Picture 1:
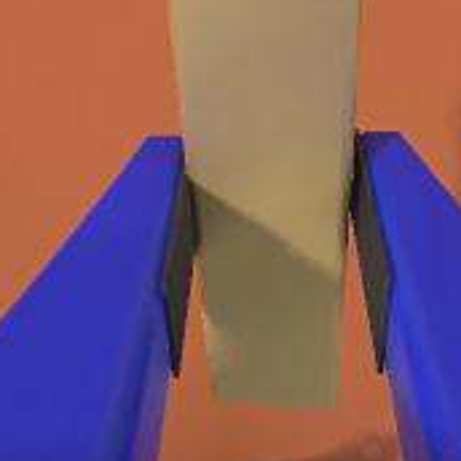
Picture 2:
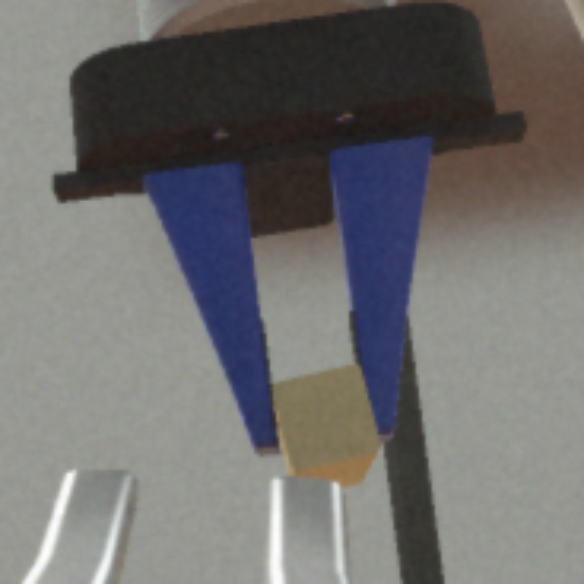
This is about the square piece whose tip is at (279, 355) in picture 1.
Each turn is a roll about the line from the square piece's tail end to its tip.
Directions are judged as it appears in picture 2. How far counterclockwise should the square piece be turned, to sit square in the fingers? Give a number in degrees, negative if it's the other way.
-7
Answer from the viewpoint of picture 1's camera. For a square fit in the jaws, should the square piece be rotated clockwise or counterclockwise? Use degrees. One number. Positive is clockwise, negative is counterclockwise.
-7
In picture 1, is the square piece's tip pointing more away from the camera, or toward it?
away
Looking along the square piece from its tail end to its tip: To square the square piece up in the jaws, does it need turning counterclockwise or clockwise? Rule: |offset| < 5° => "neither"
counterclockwise
